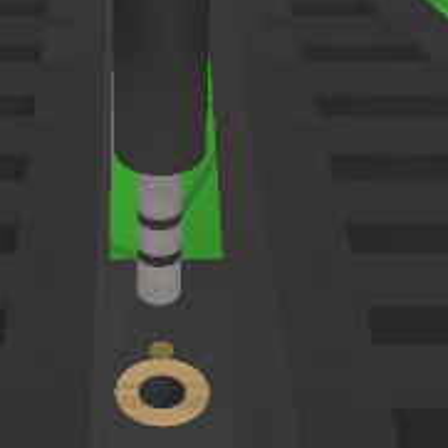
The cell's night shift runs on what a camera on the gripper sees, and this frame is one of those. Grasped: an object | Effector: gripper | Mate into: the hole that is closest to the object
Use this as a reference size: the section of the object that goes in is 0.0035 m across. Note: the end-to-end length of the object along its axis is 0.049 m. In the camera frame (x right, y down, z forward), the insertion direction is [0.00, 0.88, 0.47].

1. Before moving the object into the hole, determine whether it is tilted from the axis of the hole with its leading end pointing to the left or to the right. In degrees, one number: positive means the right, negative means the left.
0
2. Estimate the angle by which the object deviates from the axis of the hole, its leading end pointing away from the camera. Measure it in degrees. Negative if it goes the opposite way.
-2
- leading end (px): [158, 295]
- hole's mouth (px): [162, 392]
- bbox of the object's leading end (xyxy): [143, 286, 173, 305]
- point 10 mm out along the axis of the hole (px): [163, 299]
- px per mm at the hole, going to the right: 11.9
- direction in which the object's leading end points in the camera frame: [0.00, 0.90, 0.44]
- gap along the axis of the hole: 10.7 mm
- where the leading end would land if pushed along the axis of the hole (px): [158, 395]
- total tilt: 2 deg
